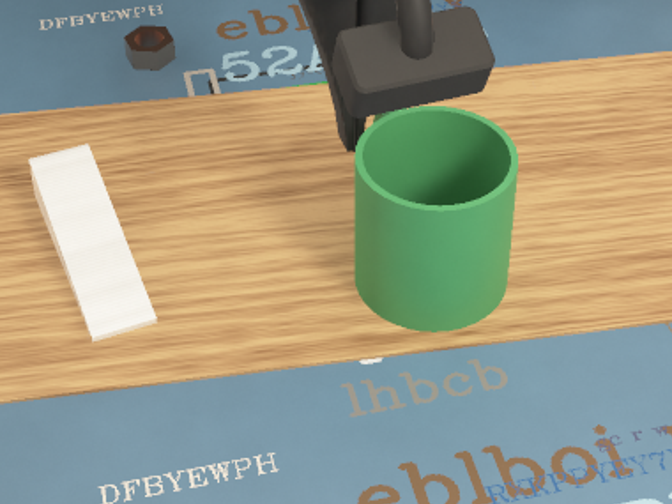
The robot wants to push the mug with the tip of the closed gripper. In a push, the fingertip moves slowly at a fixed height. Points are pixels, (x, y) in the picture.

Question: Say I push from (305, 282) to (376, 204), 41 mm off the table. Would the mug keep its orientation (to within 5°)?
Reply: No.
